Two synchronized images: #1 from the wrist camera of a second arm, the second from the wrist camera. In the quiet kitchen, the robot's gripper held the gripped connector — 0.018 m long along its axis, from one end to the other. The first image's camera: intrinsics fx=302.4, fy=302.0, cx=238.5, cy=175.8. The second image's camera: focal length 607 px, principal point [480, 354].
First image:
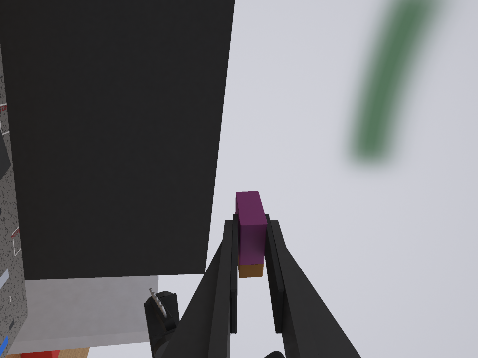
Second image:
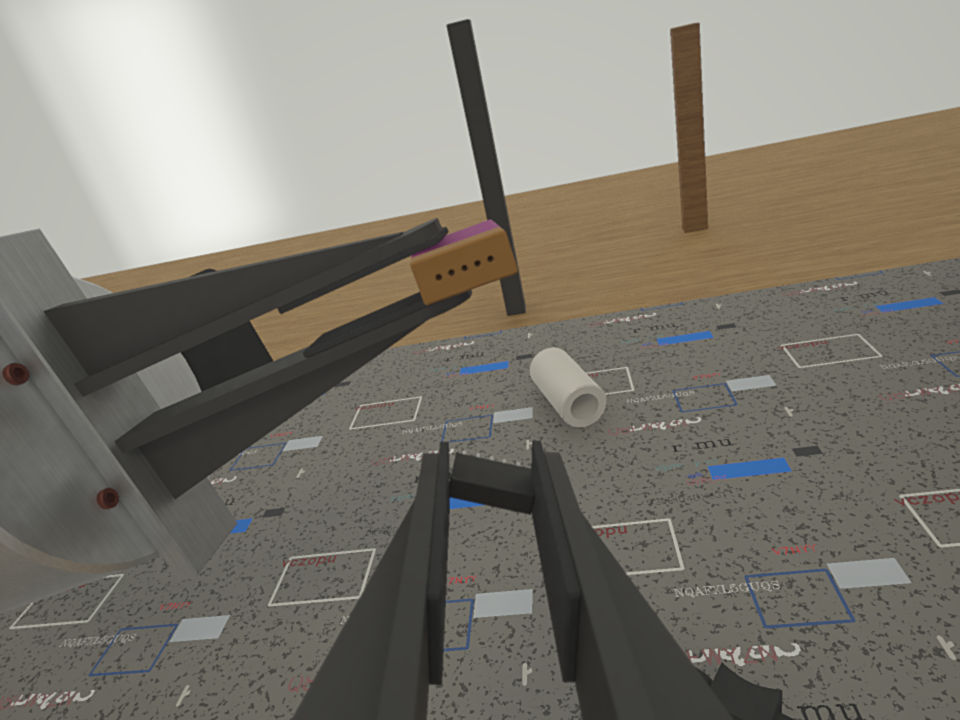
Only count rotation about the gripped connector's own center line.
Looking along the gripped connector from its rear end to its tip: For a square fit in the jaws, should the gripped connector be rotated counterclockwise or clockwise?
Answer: Counterclockwise
